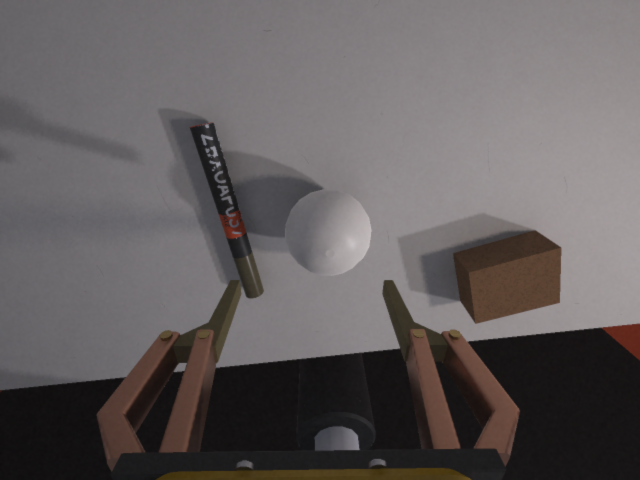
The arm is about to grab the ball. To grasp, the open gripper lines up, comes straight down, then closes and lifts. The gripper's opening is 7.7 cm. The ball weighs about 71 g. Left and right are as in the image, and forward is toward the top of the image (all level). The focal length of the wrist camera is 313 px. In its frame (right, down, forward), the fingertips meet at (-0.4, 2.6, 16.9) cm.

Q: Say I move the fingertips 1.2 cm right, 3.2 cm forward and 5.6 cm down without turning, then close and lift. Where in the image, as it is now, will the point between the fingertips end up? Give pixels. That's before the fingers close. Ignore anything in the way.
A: (330, 196)

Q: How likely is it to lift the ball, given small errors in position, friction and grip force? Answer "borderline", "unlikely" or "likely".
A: unlikely

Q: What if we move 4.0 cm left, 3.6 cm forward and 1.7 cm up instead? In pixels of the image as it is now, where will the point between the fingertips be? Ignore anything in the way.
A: (220, 242)

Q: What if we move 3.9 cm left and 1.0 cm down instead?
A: (243, 277)

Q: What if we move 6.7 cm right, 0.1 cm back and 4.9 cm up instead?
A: (476, 359)

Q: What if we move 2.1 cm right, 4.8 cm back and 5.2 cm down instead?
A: (340, 299)

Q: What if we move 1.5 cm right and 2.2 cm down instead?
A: (337, 265)

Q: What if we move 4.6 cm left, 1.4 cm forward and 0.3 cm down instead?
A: (224, 263)
